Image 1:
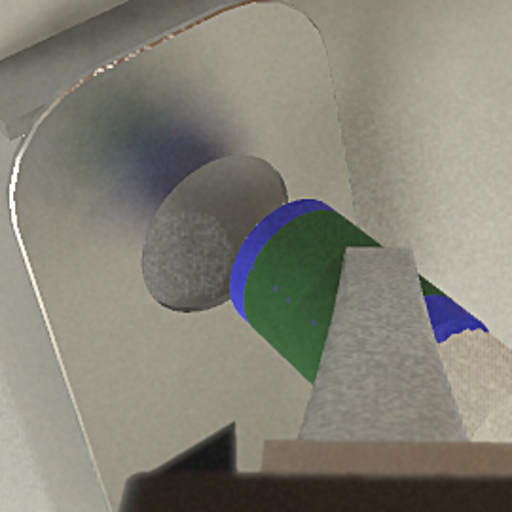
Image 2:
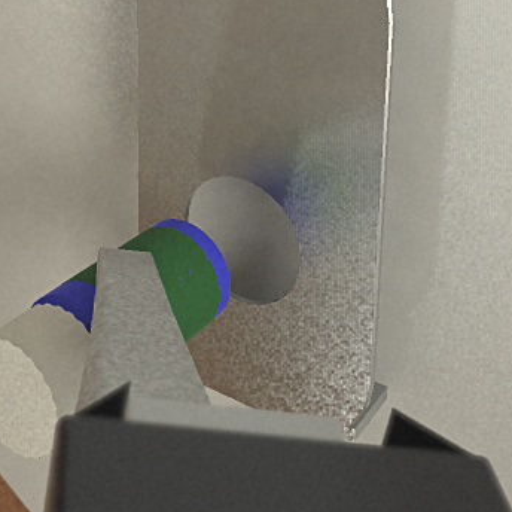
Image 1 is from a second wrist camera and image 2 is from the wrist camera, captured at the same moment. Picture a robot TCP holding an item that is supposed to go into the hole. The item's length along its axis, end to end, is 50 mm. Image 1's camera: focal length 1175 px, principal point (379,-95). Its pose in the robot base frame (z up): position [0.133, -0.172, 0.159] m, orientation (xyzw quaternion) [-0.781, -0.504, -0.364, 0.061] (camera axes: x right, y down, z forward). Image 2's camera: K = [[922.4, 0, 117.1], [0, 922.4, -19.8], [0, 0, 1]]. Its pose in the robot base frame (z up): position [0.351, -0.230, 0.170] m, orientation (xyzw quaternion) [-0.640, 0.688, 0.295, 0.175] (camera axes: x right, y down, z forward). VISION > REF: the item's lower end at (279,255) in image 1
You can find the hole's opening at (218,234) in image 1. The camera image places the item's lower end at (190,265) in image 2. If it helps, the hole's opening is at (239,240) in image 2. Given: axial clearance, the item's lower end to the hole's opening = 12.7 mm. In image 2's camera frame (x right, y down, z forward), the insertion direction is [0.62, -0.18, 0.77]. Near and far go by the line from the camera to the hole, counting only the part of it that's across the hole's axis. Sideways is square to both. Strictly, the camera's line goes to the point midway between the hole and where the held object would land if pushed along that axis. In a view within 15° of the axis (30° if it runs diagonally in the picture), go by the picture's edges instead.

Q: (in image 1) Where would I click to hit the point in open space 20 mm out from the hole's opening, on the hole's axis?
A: (288,297)
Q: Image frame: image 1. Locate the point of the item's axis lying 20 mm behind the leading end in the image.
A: (359,323)
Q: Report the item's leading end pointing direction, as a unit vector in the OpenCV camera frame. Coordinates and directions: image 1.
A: [-0.63, -0.27, 0.72]
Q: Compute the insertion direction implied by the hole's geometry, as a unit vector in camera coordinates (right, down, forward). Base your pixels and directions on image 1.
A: [-0.63, -0.27, 0.73]
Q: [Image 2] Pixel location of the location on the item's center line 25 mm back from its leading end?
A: (112,323)
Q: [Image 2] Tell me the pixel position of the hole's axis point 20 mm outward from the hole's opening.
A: (185,282)
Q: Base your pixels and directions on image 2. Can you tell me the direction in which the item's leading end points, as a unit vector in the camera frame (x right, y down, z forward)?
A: [0.62, -0.18, 0.76]
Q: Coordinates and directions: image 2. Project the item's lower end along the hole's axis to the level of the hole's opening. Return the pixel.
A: (224,240)
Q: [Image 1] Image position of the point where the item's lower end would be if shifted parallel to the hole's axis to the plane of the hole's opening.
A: (235,217)
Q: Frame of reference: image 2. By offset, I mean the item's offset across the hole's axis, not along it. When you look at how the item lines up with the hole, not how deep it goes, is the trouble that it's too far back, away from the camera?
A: Yes
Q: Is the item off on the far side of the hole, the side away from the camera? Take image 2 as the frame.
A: Yes
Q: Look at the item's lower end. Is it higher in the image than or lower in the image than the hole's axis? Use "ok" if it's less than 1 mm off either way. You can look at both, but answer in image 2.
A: higher
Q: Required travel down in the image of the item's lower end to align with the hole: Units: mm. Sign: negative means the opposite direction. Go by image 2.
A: 2
